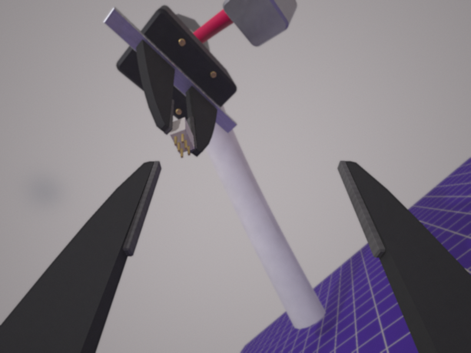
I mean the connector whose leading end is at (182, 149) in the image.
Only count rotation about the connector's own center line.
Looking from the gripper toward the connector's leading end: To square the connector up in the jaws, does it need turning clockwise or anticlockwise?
Clockwise
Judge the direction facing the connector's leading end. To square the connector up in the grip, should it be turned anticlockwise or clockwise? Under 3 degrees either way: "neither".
Anticlockwise
